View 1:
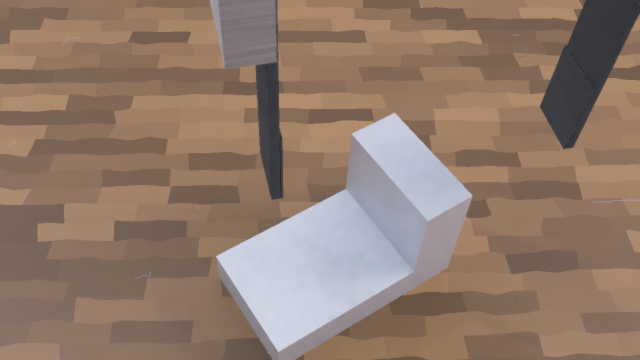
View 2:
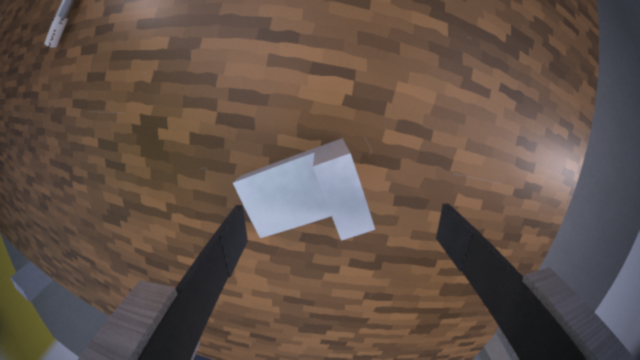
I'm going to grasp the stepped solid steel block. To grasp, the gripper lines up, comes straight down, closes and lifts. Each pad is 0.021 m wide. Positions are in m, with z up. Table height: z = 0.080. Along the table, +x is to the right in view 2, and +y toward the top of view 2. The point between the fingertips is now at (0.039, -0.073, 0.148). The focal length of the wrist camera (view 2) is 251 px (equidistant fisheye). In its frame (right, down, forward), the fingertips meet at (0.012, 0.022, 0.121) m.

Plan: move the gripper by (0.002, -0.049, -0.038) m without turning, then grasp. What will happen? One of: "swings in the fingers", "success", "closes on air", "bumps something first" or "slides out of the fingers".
closes on air
